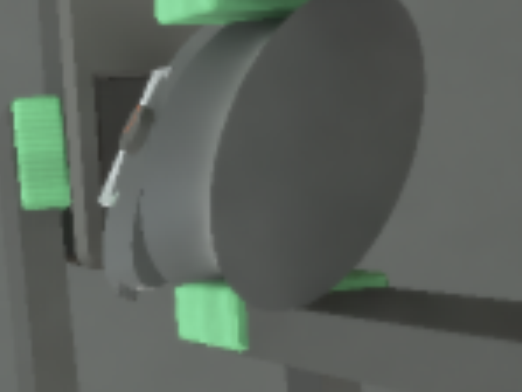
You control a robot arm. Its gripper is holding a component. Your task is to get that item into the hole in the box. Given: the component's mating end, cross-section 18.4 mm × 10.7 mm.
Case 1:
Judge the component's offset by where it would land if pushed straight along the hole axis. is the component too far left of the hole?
yes

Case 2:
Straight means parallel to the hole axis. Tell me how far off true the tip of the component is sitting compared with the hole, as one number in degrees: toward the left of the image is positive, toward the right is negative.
1.7°

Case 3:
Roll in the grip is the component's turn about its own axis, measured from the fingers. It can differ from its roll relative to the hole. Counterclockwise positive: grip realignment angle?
+27.6°

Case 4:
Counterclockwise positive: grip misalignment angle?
-27.6°

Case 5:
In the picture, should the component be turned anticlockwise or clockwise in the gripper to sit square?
anticlockwise

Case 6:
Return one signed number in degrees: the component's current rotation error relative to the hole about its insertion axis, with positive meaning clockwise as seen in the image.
27.6

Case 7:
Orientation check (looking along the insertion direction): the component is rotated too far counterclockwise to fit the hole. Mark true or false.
False

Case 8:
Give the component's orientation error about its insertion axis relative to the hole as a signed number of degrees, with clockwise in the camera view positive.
27.6°
